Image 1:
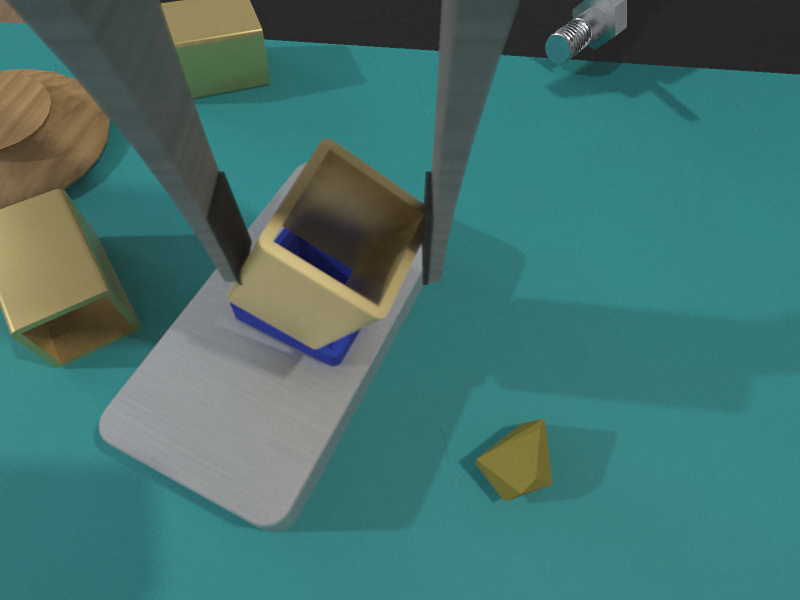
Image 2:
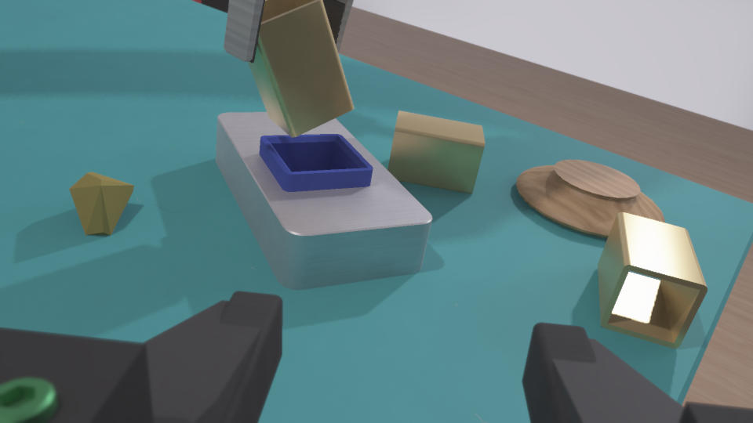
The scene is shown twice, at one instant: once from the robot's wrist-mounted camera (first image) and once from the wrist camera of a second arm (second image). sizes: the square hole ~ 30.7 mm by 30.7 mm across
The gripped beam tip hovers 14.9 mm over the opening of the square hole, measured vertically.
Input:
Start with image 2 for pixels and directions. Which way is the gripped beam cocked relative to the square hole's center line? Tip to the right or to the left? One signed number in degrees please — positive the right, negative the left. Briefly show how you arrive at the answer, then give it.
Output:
Tip at (310, 112)
30 mm back along its center line: (288, 47)
If it were straight, that would be at (318, 43)
The difference has a component of 29.0 px to the left
At about 2.49 px/mm, that's 29.0 / 2.49 = 11.6 mm
Its top leans asin(11.6 / 30) = 23° that way, so its tip points to the right
So: 23
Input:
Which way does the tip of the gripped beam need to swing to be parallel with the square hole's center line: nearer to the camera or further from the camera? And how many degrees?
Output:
Nearer, 7°
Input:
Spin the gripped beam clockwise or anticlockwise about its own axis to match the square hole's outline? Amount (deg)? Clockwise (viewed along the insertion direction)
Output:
Clockwise, 4°
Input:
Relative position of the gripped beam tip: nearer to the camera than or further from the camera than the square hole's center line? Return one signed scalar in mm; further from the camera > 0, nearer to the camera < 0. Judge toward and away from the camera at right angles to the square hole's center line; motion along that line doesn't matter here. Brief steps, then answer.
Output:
Image 2: tip at (310, 112), square hole at (315, 152)
Image 1: tip at (298, 282), square hole at (313, 283)
Let g be the gap along the axis, d the offset away from image 2's camera, and s the offset to the right in image 2
s ≈ -4.2 mm
In image 2 it looks 16.7 mm out along the axis: 0.92 g + 0.4 d = 16.7
In image 1 it looks -4.3 mm across the axis (right is positive): -0.85 d - 0.53 s = -4.3
Solving: g = 14.8 mm, d = 7.7 mm
So: 7.7
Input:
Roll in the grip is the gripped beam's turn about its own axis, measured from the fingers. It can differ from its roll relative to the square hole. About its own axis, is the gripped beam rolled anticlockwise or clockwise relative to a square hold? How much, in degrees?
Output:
Clockwise, 26°
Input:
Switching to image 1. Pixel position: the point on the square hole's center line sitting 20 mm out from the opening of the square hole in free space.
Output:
(309, 249)
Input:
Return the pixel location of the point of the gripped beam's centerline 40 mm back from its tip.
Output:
(343, 237)
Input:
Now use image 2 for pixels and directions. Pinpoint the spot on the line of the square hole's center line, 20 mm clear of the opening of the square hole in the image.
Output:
(320, 108)
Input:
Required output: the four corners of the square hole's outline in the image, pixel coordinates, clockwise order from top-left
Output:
(271, 139), (335, 137), (362, 165), (293, 169)
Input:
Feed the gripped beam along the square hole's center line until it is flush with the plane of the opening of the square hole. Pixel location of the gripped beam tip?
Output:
(307, 144)
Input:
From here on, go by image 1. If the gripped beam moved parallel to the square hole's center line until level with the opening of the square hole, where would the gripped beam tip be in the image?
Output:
(301, 305)
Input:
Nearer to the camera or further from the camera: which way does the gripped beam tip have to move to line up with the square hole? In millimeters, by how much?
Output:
Further, 7.5 mm
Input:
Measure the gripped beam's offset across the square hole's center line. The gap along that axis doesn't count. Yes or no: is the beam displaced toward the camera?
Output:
Yes
